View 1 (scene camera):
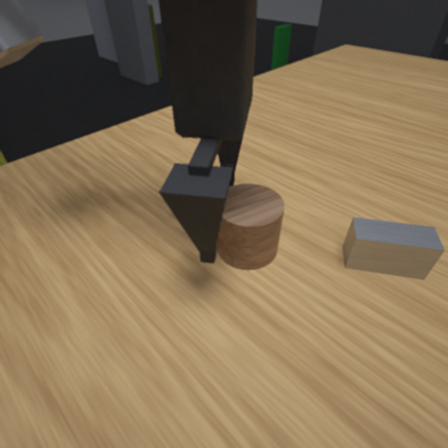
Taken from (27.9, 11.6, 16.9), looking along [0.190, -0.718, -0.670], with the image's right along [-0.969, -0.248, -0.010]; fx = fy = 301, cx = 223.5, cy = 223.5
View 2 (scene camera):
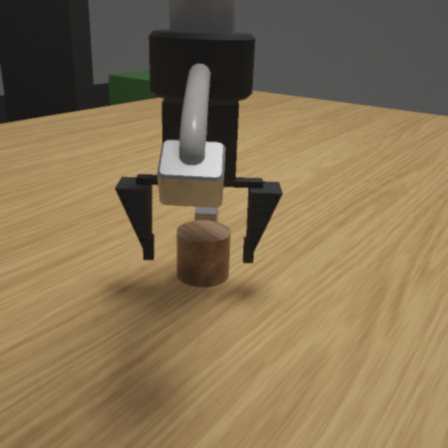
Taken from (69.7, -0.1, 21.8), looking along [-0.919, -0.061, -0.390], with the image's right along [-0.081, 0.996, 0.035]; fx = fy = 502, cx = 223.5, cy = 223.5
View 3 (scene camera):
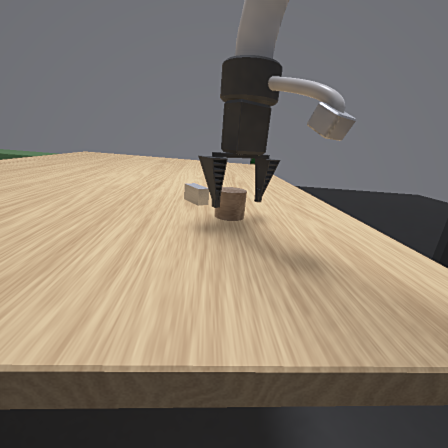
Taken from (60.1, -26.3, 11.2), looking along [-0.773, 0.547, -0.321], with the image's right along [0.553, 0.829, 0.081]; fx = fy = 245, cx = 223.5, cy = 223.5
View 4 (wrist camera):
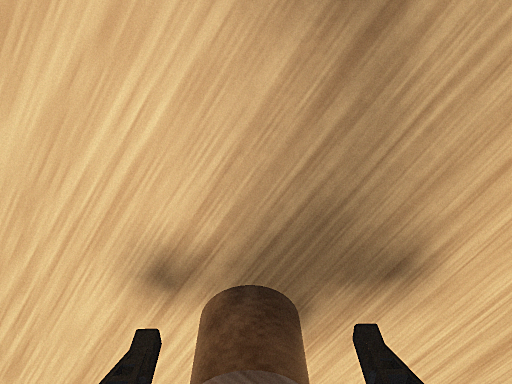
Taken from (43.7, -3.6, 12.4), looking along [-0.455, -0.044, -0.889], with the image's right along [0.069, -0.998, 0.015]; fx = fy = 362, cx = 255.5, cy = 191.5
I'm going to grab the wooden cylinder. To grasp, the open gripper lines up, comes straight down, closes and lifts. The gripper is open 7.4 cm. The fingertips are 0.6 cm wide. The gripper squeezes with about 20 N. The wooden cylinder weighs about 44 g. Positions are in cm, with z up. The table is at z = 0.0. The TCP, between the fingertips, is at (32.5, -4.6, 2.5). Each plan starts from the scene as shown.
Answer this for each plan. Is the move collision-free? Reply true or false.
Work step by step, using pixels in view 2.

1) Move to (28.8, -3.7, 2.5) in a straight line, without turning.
Path of the gripper's tip: (198, 259) to (213, 241)
Height above the table: 2.5 cm to 2.5 cm
Nothing is in the way.
Answer: true

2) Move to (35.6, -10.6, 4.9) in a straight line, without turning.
Path of the gripper's tip: (198, 259) to (116, 245)
Height above the table: 2.5 cm to 4.9 cm
Nothing is in the way.
Answer: true

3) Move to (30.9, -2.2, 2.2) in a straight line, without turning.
Path of the gripper's tip: (198, 259) to (227, 257)
Height above the table: 2.5 cm to 2.2 cm
After 2.1 cm, a finger hits the wooden cylinder at (177, 233).
Answer: false
